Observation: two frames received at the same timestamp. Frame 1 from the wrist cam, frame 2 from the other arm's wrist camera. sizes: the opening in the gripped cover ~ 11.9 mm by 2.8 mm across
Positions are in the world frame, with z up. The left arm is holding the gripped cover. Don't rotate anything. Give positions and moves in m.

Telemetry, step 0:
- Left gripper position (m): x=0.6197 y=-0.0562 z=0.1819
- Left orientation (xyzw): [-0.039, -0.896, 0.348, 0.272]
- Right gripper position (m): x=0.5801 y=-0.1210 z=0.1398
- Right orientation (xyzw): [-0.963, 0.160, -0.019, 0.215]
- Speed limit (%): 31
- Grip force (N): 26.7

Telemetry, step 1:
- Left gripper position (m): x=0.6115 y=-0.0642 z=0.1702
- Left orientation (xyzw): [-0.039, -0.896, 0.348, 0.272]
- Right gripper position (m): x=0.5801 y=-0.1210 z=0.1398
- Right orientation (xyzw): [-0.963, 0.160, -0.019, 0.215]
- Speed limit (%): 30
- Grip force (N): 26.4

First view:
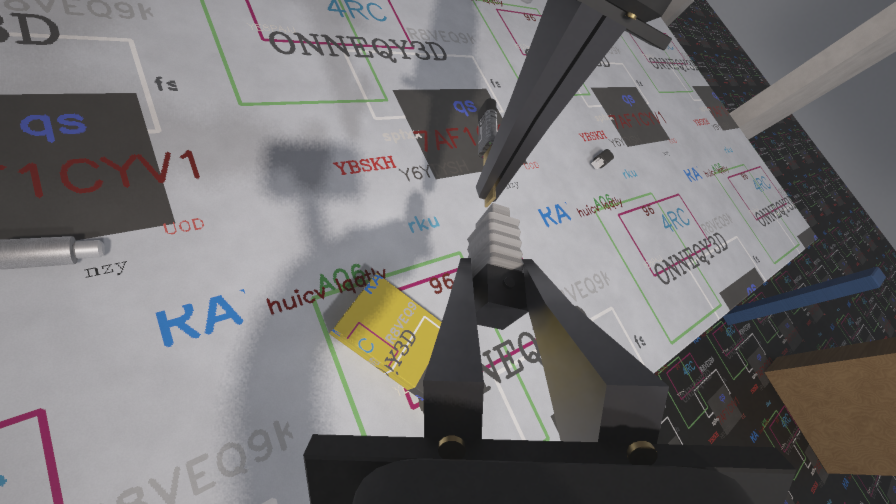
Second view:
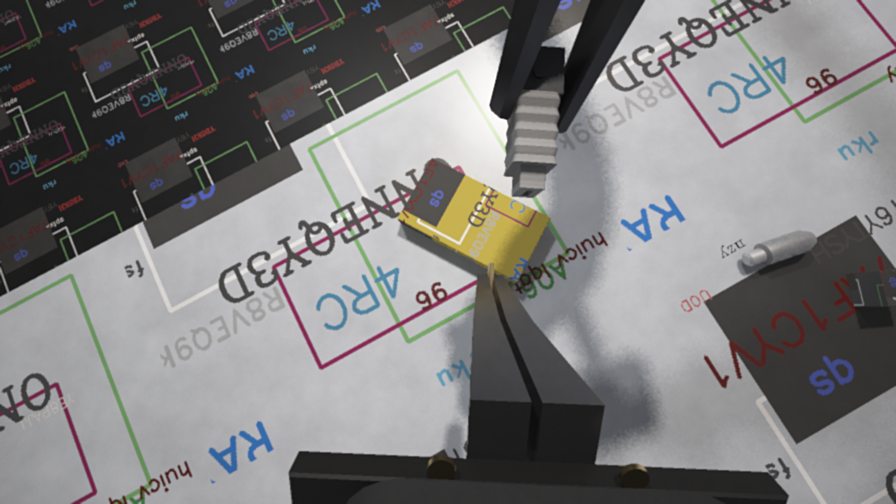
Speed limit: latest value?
30%

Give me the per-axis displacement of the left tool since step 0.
x=-0.0082 y=-0.0080 z=-0.0117

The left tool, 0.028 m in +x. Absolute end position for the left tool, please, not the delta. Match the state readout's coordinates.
x=0.6395 y=-0.0642 z=0.1702
